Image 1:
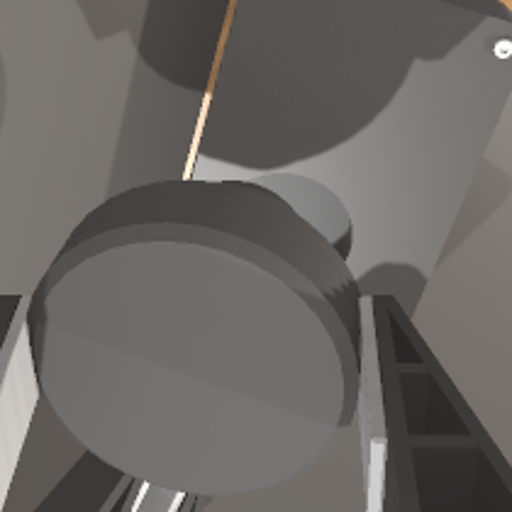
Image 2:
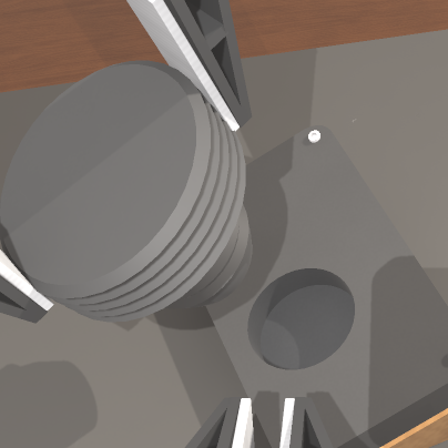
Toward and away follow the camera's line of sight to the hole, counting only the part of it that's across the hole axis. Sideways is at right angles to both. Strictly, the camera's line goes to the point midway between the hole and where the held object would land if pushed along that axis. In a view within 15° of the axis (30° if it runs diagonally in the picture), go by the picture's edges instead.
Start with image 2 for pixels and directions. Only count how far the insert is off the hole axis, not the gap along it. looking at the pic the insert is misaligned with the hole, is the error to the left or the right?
to the left
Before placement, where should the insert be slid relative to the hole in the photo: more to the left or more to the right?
It should be slid more to the right.
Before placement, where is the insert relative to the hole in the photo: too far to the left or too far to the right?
It's too far to the left.
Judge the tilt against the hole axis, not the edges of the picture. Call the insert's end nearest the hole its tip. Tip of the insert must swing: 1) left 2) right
1
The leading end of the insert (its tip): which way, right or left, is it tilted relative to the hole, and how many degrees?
Right, 9°
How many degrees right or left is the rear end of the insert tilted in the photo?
9° left.
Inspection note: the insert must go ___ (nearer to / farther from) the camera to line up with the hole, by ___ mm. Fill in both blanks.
Nearer to, 14.3 mm
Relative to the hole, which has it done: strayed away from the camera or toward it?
away
